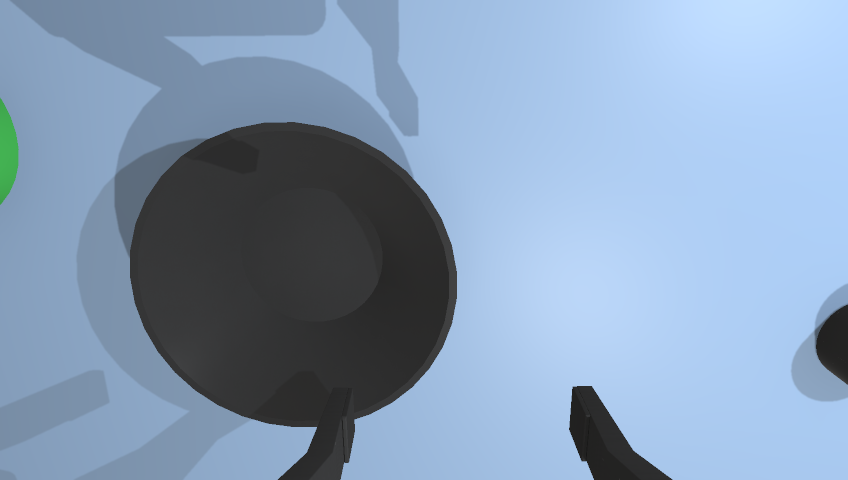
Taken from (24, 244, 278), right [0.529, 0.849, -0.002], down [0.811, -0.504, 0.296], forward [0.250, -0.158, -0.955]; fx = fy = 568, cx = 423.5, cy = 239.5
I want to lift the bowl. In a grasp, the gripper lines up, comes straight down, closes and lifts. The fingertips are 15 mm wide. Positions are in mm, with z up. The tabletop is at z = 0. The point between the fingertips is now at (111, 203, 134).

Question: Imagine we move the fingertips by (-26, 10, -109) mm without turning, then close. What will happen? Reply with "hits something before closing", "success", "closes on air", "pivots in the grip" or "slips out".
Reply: pivots in the grip

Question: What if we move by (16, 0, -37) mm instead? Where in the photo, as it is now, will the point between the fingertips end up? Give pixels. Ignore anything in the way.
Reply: (478, 382)
